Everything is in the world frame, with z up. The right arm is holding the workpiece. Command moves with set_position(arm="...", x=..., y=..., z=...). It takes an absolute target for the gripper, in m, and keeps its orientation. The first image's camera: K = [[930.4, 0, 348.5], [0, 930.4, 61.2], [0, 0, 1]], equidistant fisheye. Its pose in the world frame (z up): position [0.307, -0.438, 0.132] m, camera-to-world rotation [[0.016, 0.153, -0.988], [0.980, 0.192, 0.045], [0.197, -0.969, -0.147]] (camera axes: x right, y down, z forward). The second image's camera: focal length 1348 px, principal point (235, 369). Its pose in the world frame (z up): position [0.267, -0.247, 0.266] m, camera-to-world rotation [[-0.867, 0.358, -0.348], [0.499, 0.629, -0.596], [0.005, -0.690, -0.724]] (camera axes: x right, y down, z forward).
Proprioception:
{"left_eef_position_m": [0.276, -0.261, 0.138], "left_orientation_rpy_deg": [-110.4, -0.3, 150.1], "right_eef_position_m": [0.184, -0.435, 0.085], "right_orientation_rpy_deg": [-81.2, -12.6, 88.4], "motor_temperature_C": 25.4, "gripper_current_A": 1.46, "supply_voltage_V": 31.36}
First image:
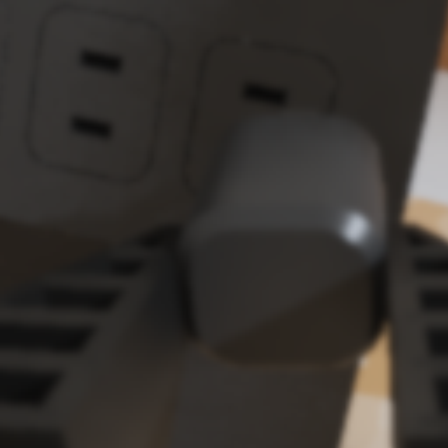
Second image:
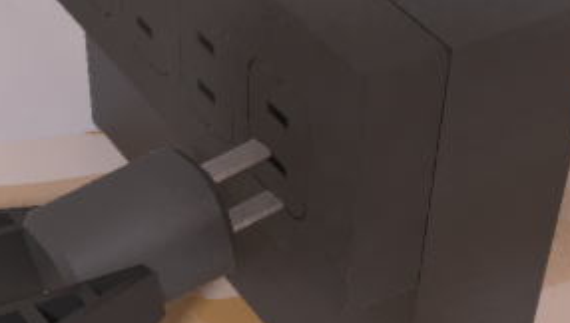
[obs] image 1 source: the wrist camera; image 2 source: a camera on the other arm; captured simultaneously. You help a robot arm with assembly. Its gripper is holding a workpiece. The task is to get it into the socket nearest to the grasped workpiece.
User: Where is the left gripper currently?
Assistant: [0.276, -0.261, 0.138]
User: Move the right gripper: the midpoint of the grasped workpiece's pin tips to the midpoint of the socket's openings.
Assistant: set_position(arm="right", x=0.177, y=-0.443, z=0.085)
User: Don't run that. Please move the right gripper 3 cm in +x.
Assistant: set_position(arm="right", x=0.214, y=-0.435, z=0.085)
